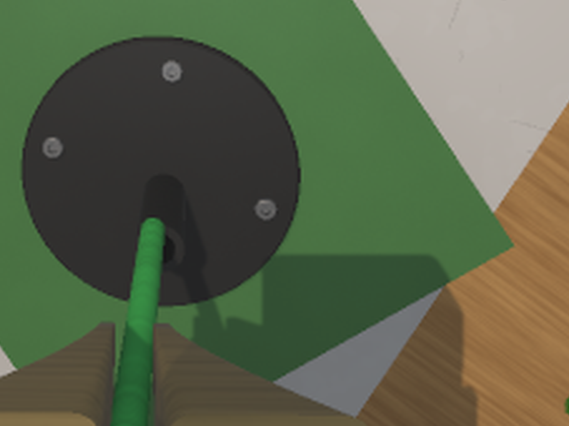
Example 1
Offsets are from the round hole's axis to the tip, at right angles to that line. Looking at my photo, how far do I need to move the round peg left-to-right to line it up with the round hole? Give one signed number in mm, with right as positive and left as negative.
+1.8 mm

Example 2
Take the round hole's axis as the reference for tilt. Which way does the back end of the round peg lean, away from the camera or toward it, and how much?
Toward the camera, 2 degrees.

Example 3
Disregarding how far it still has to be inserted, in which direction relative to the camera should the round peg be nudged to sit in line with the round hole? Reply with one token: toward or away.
away
